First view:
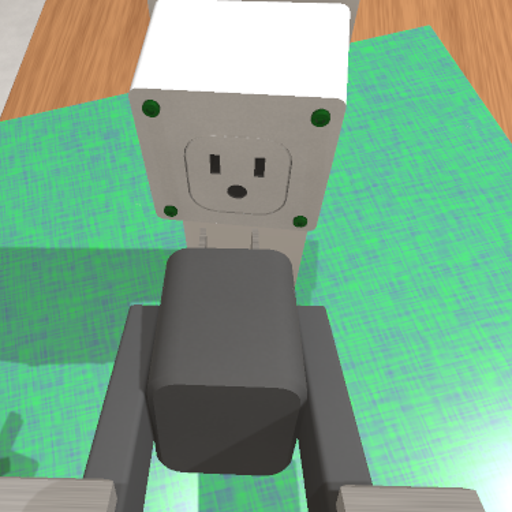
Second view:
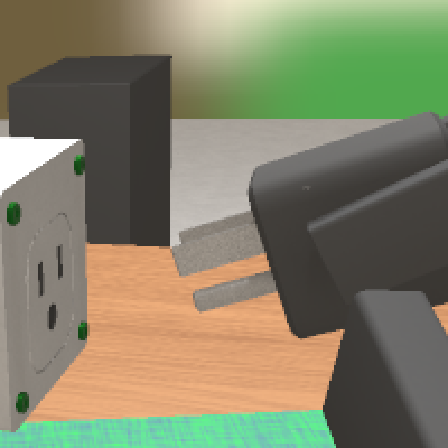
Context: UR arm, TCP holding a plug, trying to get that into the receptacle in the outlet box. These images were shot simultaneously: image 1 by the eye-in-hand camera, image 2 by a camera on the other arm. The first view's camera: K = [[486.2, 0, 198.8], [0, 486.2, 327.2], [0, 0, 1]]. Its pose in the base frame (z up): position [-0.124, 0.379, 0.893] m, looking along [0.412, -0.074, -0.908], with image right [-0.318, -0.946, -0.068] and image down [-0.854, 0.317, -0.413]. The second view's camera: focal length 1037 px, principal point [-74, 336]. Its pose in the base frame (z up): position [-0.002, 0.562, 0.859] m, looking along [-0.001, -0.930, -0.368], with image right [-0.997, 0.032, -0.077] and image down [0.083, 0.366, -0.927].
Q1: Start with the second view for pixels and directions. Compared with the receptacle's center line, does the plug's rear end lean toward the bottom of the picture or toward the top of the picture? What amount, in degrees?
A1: Up, 20°
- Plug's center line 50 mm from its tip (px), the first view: [225, 419]
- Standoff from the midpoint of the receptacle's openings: 29.7 mm
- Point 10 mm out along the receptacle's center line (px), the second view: [94, 295]
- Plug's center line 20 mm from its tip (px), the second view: [283, 249]
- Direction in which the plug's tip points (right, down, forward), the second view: [-0.87, 0.25, 0.43]
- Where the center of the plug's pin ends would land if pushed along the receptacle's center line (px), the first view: [241, 165]

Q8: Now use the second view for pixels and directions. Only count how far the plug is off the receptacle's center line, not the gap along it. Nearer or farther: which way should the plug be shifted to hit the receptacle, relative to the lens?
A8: Farther

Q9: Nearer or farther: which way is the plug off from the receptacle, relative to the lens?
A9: Nearer
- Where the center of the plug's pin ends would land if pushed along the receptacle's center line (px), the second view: [52, 267]
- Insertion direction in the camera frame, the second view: [-0.90, -0.09, 0.43]
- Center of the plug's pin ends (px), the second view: [186, 276]
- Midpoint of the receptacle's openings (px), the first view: [237, 178]
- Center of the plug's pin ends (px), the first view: [228, 254]
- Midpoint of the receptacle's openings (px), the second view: [51, 292]

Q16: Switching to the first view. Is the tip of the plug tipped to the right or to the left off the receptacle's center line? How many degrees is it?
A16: Left, 5°

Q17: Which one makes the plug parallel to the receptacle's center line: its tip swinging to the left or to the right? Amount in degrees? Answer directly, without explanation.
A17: Right, 5°
